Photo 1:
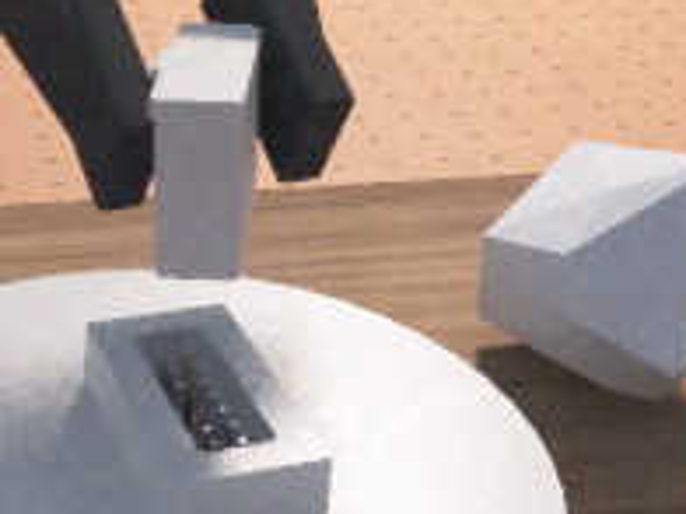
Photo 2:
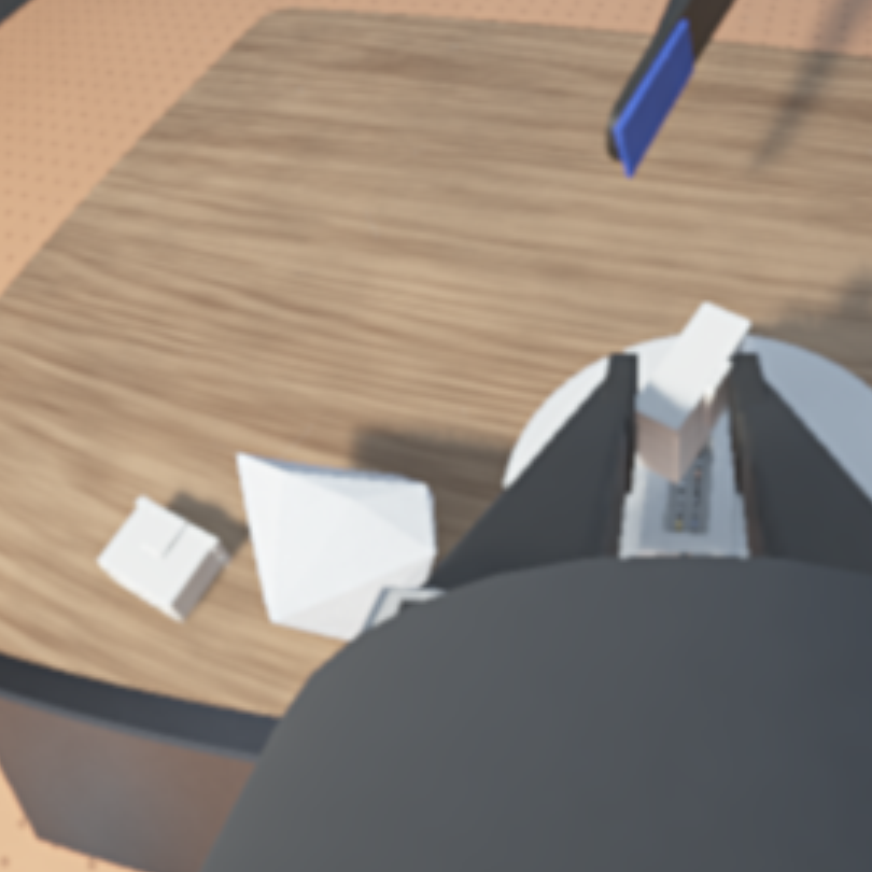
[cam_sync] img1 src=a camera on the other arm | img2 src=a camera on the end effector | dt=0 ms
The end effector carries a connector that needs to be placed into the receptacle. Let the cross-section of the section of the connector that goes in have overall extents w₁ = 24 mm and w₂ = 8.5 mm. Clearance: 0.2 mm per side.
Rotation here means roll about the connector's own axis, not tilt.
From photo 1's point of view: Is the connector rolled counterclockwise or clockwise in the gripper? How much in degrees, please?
30° clockwise

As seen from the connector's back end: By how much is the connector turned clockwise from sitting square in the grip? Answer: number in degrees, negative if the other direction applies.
30

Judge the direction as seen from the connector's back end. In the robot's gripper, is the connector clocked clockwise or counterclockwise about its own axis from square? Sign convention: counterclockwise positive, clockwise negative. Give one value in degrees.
-30

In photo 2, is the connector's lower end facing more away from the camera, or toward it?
away
